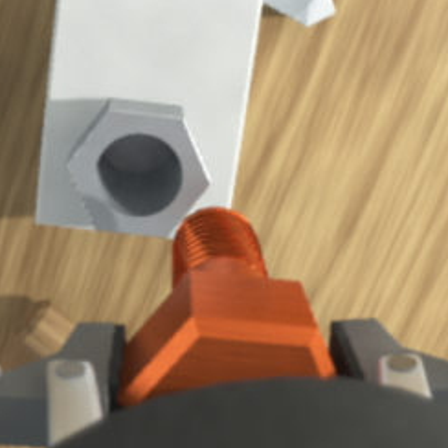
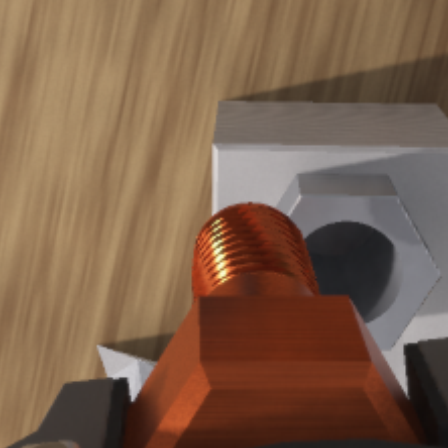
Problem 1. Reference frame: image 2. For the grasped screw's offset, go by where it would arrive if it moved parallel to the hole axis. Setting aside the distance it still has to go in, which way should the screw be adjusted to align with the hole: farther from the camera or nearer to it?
Farther
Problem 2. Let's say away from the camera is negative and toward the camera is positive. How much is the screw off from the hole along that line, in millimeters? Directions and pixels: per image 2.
+12.3 mm
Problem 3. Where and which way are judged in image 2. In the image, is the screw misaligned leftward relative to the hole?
Yes
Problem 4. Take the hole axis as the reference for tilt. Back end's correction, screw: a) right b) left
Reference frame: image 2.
b
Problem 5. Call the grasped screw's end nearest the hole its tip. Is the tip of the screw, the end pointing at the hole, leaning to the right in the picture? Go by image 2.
No
